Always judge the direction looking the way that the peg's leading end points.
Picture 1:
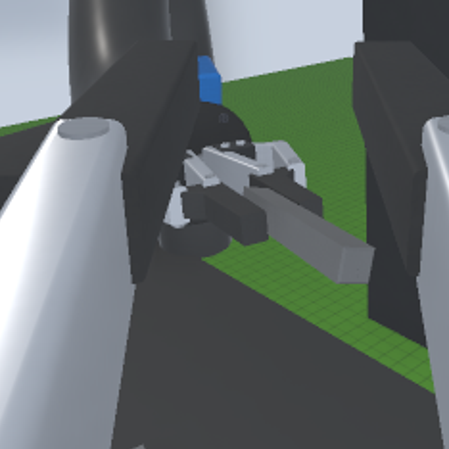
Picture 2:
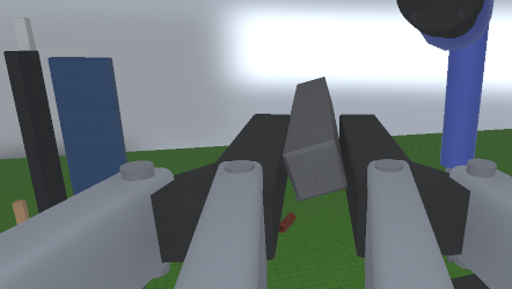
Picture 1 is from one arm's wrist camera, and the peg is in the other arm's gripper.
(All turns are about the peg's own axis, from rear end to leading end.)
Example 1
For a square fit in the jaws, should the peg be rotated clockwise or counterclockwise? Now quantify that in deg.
16.2° clockwise
